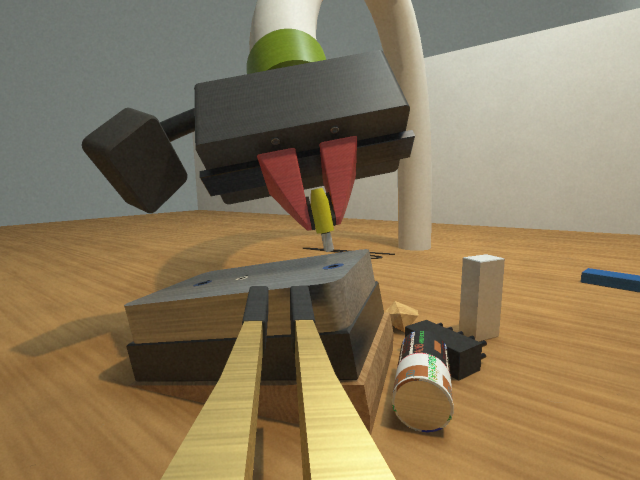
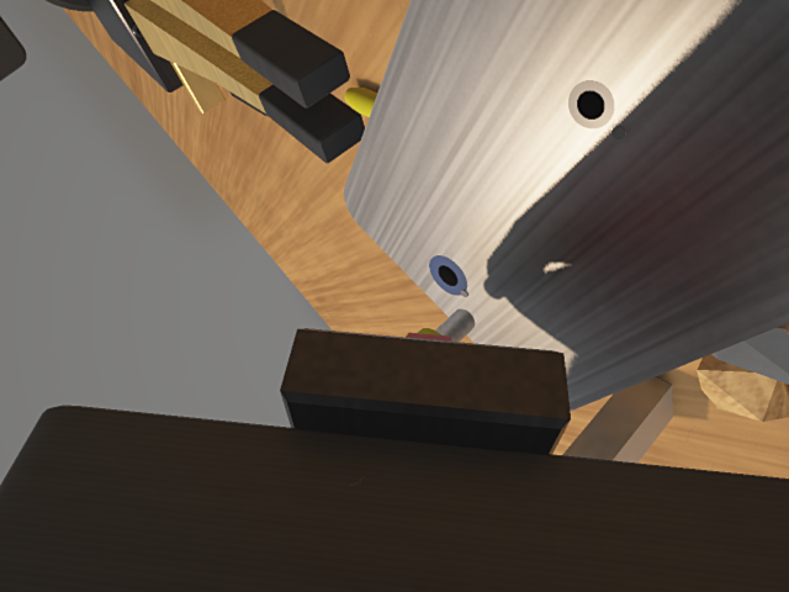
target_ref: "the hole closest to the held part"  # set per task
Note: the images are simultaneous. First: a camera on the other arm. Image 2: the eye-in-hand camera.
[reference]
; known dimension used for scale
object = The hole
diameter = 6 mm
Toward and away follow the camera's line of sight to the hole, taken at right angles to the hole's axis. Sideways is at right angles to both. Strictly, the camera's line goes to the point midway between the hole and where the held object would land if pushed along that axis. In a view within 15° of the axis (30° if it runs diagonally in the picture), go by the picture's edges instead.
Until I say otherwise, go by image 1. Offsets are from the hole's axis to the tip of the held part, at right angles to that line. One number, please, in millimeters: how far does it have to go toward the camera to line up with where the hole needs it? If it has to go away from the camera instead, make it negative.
+10.8 mm
